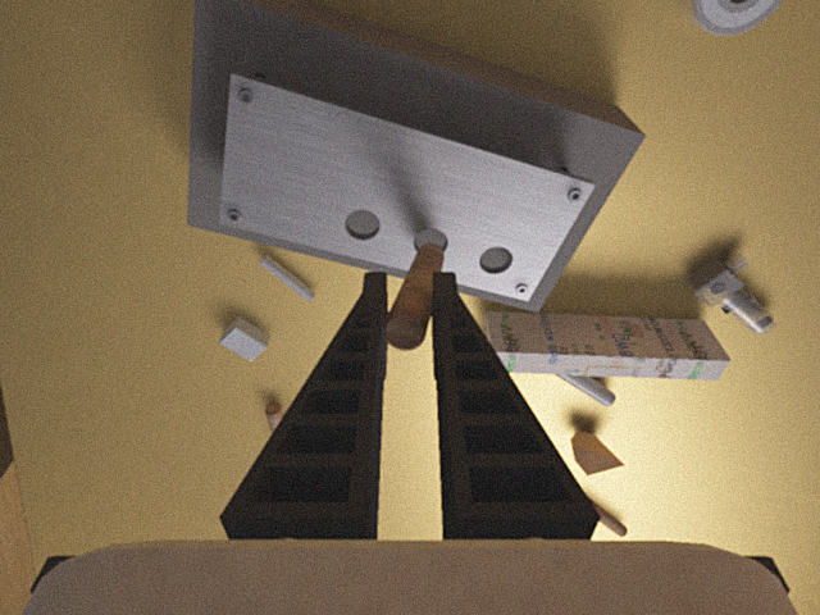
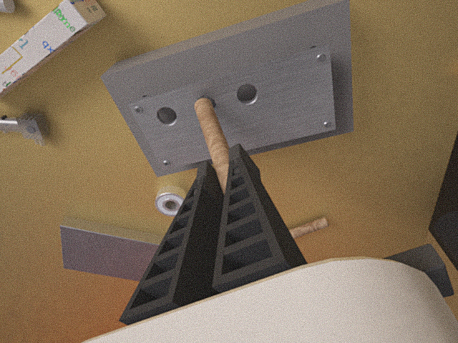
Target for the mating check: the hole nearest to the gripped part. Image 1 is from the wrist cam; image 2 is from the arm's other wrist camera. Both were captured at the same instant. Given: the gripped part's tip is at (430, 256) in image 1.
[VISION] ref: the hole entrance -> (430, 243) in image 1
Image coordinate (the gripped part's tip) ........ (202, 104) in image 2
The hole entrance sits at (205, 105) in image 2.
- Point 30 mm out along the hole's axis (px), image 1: (433, 290)
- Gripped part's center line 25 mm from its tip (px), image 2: (212, 130)
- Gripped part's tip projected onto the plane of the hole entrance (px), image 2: (203, 101)
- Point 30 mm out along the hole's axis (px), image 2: (201, 128)
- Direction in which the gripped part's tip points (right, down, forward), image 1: [0.12, -0.34, 0.93]
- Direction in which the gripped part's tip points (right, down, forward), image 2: [-0.28, -0.74, 0.62]
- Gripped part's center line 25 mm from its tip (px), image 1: (424, 274)
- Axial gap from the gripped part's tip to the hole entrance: 4.4 mm

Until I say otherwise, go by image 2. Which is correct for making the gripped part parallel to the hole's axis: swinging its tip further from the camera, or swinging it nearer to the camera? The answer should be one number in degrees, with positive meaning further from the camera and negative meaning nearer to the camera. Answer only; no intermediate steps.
9

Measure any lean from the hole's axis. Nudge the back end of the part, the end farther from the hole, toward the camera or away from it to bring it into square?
Toward the camera
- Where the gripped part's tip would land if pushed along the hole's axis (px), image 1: (430, 250)

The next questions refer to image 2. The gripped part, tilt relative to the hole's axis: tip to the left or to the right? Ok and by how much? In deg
19 degrees left

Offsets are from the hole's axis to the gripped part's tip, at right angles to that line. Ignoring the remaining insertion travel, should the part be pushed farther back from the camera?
Yes.

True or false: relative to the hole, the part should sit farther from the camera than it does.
True

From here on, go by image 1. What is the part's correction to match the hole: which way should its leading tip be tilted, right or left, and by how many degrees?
Left, 6 degrees
